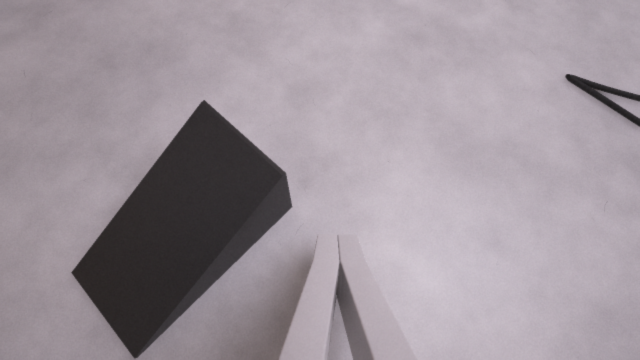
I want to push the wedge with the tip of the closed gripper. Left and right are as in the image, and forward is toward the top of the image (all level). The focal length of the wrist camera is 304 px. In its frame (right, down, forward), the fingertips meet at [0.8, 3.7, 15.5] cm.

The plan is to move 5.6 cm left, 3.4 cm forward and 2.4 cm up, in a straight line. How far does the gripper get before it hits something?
About 3.0 cm

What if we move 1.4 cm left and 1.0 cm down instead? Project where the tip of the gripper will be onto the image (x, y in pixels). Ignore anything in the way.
[308, 256]
